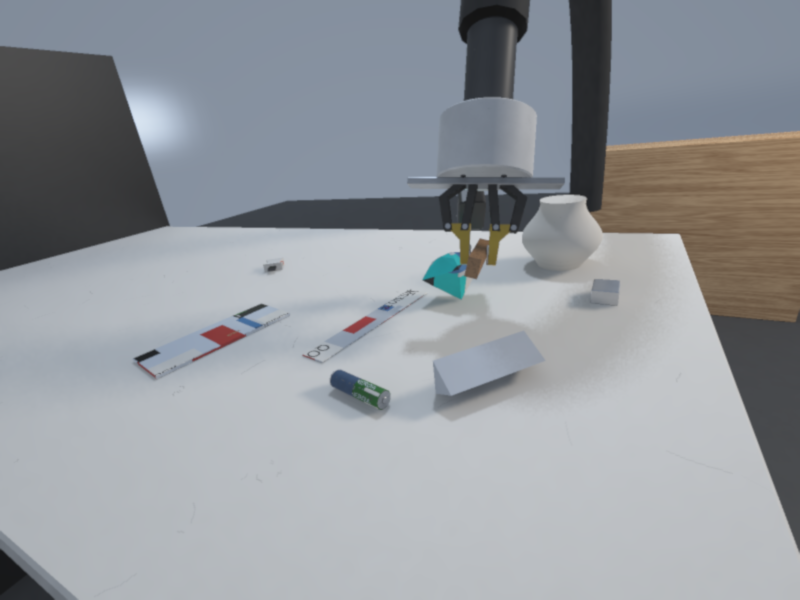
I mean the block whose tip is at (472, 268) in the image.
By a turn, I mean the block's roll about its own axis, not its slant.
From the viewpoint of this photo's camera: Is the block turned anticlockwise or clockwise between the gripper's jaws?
clockwise
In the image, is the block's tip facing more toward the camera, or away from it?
toward
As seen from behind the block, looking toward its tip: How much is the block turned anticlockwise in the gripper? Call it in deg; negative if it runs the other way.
+10
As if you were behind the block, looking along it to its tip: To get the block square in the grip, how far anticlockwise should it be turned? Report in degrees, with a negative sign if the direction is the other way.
-10
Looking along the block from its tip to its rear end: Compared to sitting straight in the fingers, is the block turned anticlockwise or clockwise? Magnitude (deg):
clockwise, 10 degrees
